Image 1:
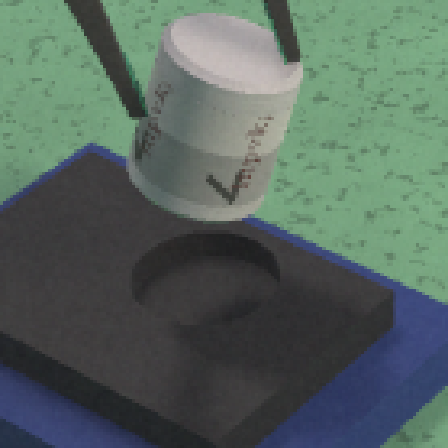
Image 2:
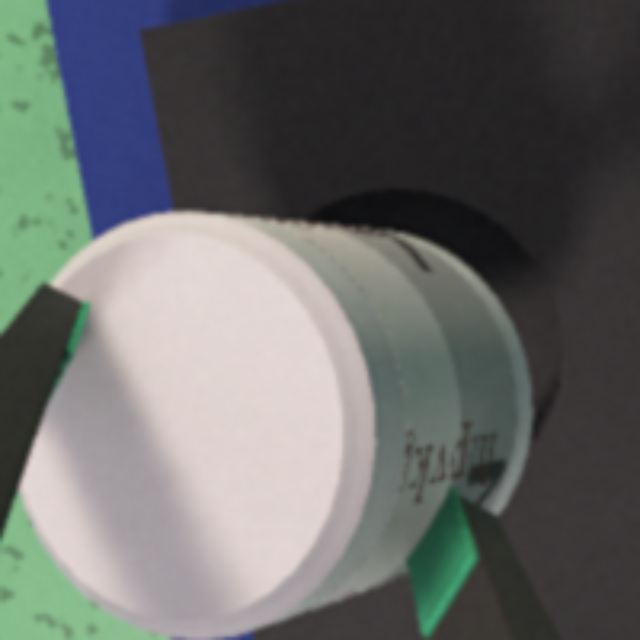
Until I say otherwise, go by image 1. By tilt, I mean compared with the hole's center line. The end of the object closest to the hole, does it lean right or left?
It leans left.

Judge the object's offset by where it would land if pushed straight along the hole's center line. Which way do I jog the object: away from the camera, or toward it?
away

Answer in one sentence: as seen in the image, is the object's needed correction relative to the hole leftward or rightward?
Its needed correction is rightward.

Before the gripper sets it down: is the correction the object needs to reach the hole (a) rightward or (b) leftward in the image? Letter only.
a

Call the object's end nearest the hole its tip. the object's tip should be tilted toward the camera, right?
no

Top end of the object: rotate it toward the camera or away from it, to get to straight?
Toward

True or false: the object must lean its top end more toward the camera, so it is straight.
True
